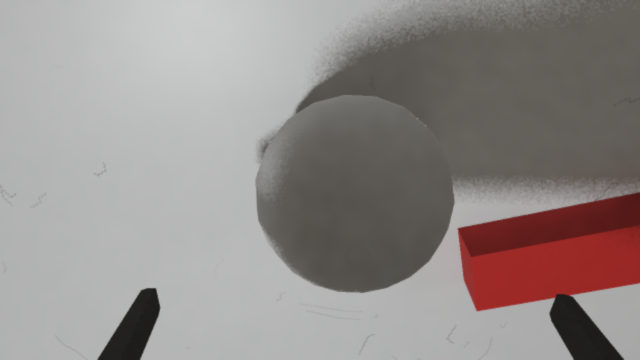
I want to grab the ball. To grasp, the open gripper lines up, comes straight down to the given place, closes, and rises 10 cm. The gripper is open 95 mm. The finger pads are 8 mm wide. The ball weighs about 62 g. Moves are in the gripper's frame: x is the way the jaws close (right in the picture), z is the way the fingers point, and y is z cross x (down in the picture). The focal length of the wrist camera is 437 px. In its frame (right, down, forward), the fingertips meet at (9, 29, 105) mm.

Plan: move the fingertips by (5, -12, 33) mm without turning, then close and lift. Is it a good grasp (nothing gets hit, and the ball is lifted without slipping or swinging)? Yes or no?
Yes

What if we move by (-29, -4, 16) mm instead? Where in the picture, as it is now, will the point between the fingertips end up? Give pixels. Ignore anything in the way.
(243, 244)

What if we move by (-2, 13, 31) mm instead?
(341, 259)

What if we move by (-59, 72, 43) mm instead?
(194, 349)

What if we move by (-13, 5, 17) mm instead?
(303, 267)
